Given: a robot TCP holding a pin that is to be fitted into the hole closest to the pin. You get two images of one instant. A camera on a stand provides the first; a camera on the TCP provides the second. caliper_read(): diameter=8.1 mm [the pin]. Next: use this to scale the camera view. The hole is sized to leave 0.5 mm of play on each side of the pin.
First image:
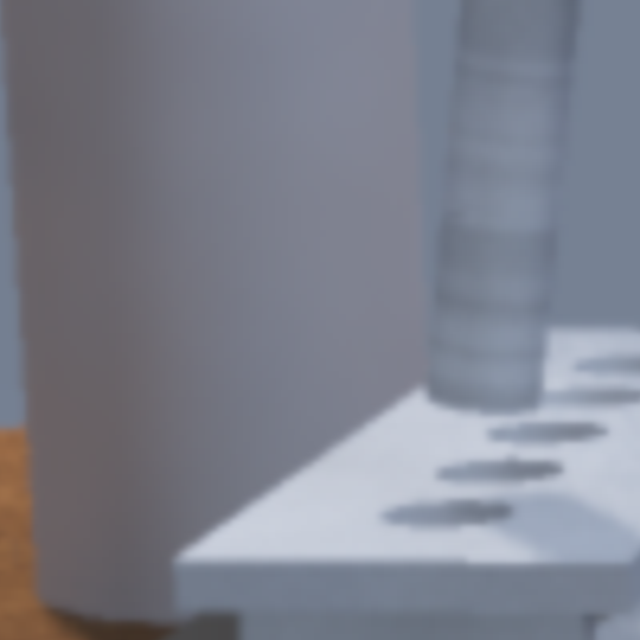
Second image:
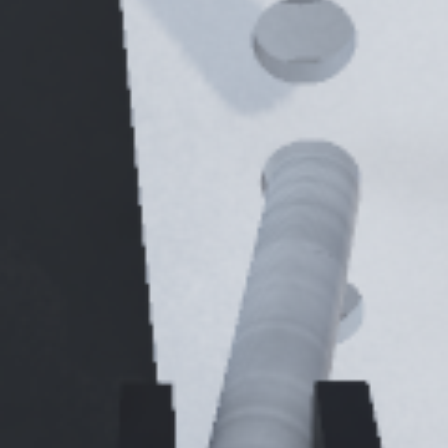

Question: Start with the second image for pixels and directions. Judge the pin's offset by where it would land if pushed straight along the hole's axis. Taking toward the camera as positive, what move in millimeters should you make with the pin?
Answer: -2.8 mm
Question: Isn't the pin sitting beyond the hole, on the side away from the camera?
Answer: No
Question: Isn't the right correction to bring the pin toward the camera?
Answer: No
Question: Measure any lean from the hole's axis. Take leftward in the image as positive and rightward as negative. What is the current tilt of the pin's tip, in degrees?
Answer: -8°
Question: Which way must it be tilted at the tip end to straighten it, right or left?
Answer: left
